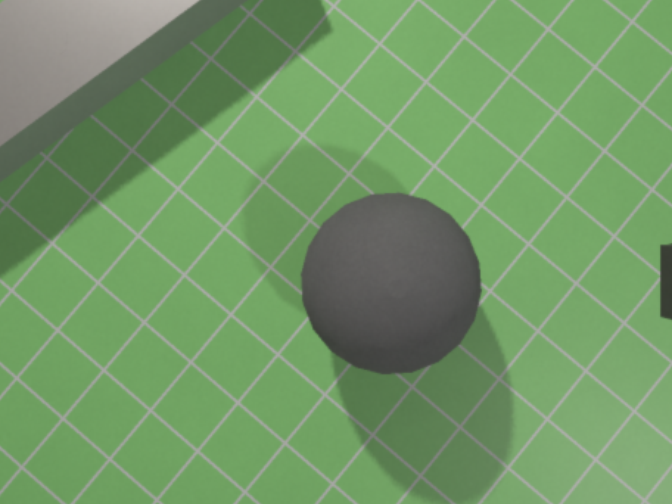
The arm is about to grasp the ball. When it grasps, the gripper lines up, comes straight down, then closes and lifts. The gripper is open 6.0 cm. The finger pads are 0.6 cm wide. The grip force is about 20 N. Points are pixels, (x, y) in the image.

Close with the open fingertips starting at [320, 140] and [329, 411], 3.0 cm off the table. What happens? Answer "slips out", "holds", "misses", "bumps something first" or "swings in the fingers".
slips out
